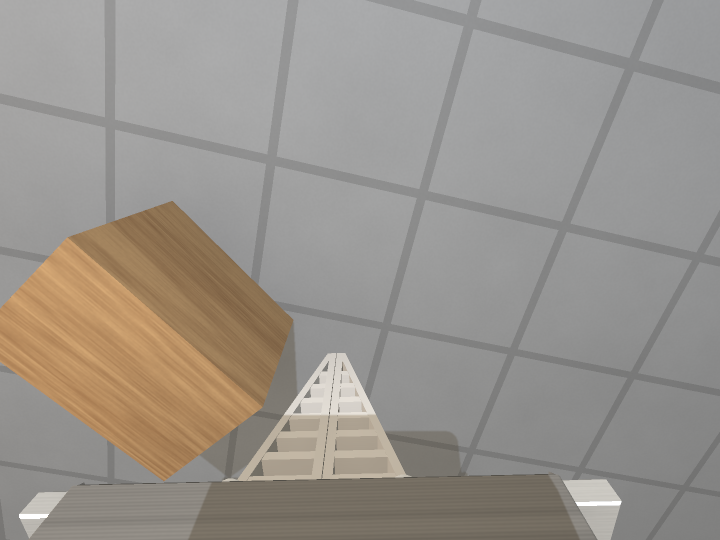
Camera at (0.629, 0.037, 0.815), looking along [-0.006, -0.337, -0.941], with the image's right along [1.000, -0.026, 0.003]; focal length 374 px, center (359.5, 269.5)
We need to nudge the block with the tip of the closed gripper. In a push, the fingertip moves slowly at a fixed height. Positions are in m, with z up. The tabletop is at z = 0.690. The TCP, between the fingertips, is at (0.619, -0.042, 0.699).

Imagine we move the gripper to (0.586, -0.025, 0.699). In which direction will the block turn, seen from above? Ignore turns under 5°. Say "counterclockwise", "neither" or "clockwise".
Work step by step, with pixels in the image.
The push goes from (337, 366) to (239, 326).
In the image, it goes mostly left.
The center of mass is at (168, 327). Projected to the push's height, it's at (189, 306).
The push's line passes through the center of mass.
Pushing left, through the center of mass, slides it with almost no turn.
Answer: neither

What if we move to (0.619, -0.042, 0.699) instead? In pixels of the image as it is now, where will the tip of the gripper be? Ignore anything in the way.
(337, 365)

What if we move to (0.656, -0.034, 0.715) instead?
(451, 372)
